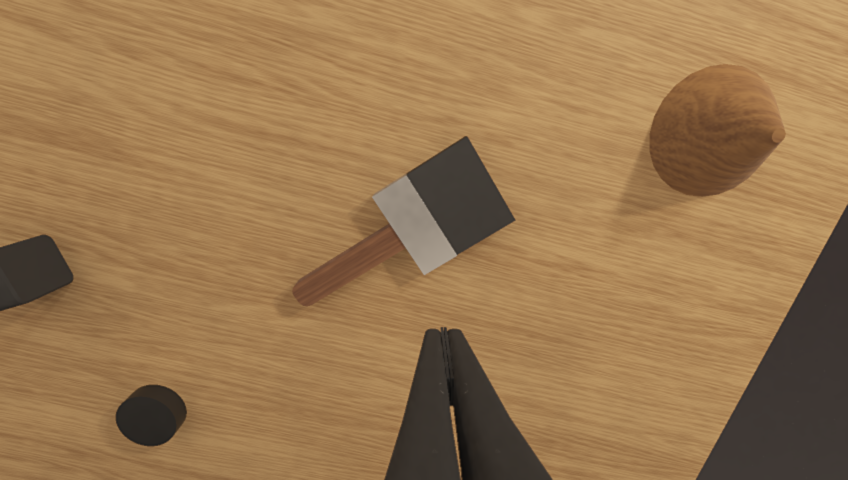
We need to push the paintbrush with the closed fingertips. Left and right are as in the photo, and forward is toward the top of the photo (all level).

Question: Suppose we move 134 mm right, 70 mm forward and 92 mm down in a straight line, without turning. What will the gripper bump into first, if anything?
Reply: Nothing
